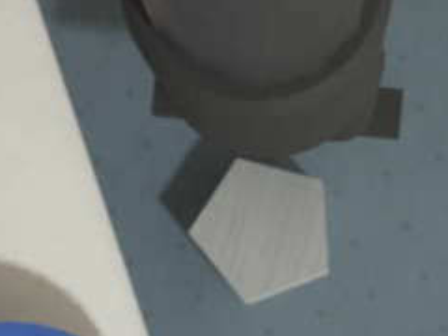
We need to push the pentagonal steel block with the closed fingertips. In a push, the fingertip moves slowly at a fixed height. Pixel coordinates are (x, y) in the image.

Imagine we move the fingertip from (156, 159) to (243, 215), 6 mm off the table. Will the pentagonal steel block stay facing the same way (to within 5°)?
Yes
